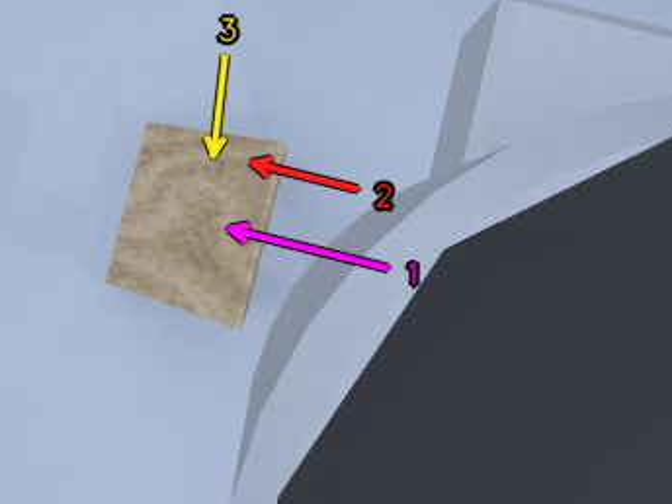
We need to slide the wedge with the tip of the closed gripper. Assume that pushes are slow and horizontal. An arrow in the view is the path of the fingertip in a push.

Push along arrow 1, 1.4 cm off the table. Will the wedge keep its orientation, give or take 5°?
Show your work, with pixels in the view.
The push goes from (386, 268) to (230, 229).
In the view, it goes mostly left.
The center of mass is at (212, 223).
The push's line passes through the center of mass.
Pushing left, through the center of mass, slides it with almost no turn.
Answer: Yes
